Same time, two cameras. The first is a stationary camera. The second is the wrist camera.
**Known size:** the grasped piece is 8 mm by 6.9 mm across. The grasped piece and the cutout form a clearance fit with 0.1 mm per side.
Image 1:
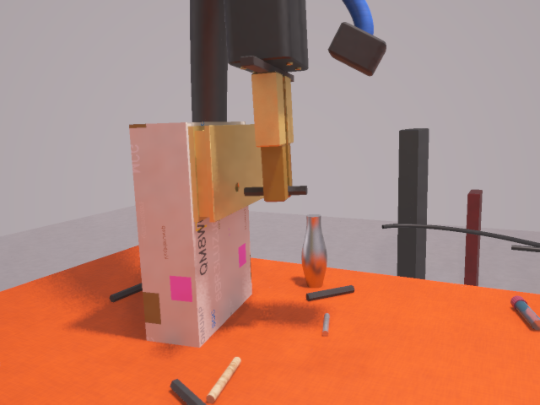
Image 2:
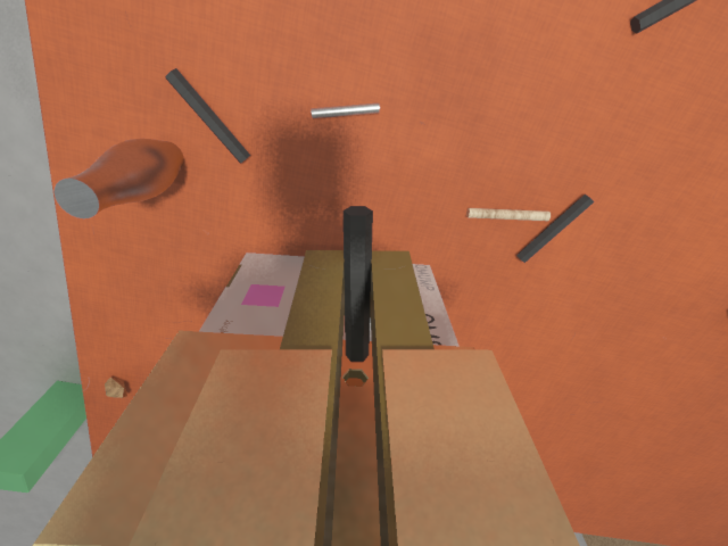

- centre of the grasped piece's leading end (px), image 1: [245, 191]
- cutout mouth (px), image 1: [237, 187]
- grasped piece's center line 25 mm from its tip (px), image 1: [274, 191]
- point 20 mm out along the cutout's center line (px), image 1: [259, 187]
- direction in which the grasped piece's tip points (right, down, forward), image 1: [-0.97, 0.02, 0.25]
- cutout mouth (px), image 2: [355, 377]
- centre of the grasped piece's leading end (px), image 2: [357, 355]
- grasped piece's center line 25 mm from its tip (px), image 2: [357, 293]
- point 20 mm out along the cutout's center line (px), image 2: [359, 330]
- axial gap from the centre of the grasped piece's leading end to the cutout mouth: 6.9 mm
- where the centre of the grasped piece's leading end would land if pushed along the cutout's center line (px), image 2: [355, 370]
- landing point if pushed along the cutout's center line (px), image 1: [237, 191]

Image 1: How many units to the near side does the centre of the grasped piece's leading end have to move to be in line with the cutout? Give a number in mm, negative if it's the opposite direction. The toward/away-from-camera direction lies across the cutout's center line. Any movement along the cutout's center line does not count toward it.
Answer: 0.4

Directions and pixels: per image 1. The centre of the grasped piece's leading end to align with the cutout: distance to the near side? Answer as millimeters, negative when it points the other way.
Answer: 0.4

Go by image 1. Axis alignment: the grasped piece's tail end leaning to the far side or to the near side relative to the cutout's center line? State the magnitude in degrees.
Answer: 4 degrees to the far side

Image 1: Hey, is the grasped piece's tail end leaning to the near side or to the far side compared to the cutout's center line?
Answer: far side
